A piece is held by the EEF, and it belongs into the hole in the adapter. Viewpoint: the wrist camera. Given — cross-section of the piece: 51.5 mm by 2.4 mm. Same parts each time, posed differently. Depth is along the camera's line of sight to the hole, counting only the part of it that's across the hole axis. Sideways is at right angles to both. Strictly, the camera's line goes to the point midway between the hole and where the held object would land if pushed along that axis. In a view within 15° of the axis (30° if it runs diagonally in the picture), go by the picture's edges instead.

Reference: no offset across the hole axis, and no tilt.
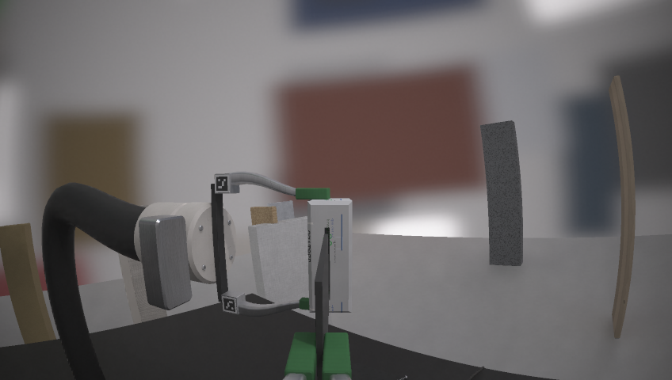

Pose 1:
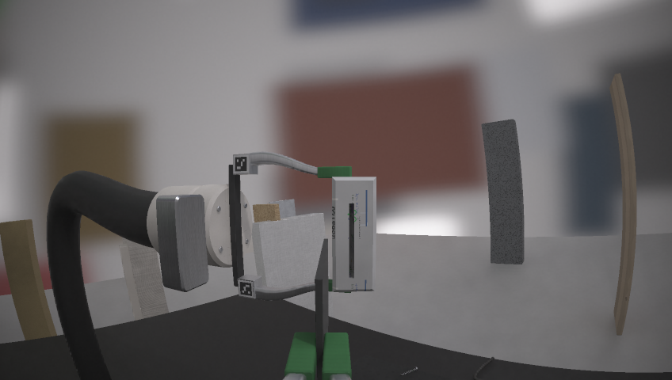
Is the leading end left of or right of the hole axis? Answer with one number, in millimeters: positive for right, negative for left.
-17
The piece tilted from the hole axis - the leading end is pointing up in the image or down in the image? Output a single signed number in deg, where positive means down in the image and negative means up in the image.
2
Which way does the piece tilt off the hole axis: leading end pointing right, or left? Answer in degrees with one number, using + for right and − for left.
0
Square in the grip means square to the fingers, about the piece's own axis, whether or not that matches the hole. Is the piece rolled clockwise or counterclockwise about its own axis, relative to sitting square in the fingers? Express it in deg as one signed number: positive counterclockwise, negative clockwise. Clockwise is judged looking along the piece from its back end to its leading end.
0
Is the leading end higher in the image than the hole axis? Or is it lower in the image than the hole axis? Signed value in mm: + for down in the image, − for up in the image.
19
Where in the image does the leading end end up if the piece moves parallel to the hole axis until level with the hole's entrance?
[327, 269]

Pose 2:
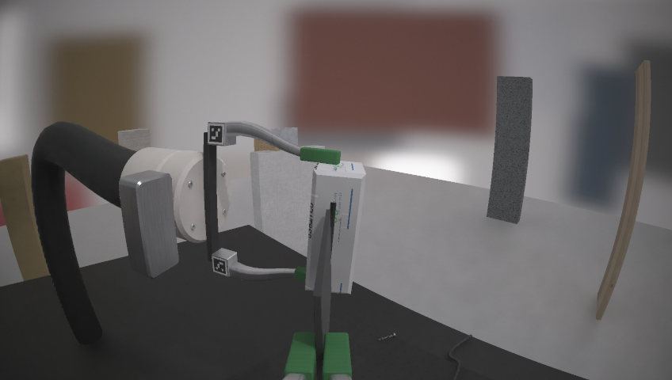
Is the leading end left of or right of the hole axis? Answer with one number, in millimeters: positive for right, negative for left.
0
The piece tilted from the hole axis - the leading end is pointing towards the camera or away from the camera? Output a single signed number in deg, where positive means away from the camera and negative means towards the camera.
2
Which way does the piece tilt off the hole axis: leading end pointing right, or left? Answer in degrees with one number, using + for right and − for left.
0
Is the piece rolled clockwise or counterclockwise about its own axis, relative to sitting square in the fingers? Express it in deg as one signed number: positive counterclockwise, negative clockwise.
0
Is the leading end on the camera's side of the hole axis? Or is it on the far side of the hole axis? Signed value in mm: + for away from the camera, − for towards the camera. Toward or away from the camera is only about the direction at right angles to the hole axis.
3
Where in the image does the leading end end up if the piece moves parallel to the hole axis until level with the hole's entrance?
[329, 248]

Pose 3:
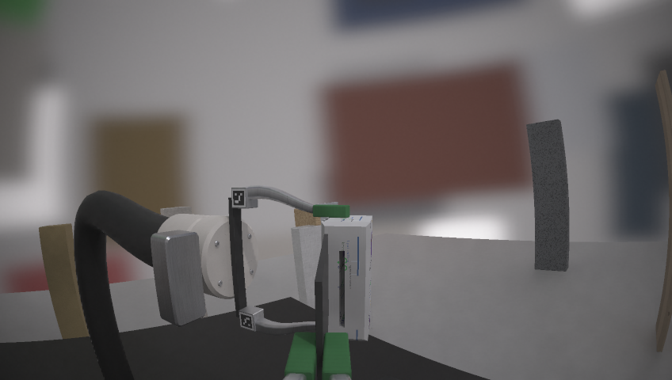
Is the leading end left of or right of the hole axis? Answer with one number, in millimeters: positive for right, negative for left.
-13
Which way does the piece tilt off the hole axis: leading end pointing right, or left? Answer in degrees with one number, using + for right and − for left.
-8
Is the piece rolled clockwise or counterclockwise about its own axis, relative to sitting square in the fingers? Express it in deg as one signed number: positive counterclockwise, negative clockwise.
0
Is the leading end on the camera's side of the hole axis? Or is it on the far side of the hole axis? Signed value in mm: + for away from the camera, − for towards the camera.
-7
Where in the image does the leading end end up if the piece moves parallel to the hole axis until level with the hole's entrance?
[327, 272]

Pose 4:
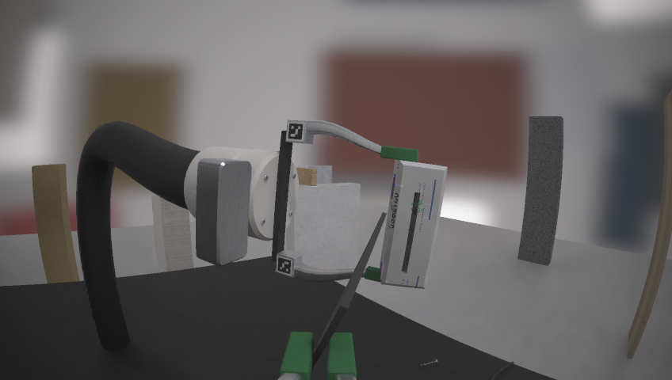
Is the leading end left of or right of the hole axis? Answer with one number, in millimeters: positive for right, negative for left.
-28
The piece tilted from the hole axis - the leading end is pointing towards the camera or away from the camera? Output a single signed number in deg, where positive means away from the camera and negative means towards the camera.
-5
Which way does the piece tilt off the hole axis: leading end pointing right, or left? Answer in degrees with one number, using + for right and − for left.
10
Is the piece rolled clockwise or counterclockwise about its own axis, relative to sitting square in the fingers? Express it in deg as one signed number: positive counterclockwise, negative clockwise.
-22
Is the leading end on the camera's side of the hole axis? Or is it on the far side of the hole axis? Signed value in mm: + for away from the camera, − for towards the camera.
1
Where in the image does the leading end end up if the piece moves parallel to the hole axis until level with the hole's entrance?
[367, 244]

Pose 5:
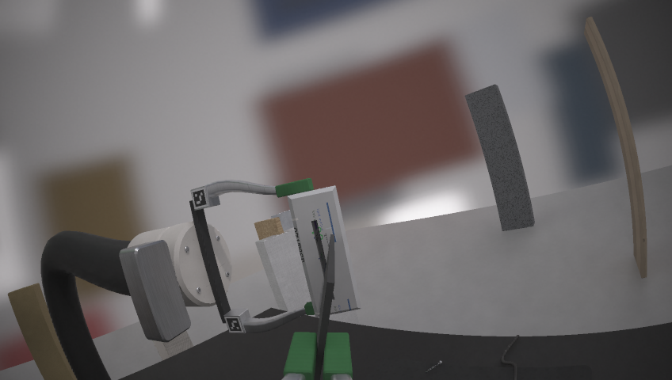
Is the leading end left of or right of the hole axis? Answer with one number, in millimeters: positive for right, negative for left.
3
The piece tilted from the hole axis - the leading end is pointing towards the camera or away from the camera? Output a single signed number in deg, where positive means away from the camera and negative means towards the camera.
0
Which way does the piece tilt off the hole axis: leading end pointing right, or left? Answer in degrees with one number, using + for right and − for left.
0
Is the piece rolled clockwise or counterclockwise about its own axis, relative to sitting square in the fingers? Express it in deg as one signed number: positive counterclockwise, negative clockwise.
-8
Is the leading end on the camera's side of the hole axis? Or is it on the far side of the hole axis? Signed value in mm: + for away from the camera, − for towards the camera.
8
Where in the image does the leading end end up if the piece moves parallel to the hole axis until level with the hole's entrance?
[326, 274]

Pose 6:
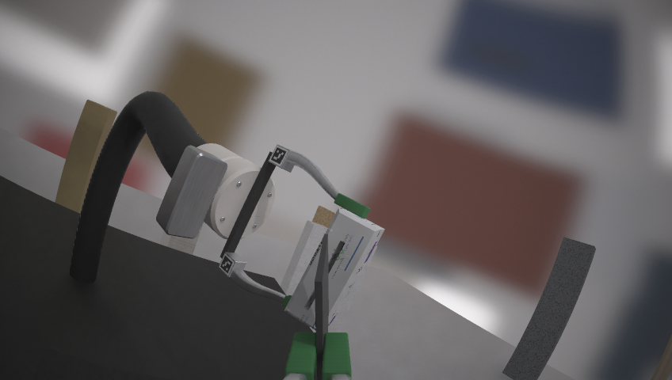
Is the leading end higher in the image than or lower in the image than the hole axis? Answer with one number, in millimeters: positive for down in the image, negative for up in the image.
0
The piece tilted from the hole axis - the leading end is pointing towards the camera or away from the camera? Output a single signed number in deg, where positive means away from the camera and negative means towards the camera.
8
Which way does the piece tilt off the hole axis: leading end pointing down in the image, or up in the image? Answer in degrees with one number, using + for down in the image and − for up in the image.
-14
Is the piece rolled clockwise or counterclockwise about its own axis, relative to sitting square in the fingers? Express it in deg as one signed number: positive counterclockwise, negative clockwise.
0
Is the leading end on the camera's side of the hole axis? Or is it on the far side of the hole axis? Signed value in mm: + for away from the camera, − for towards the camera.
-5
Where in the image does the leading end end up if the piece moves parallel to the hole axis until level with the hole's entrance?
[330, 272]
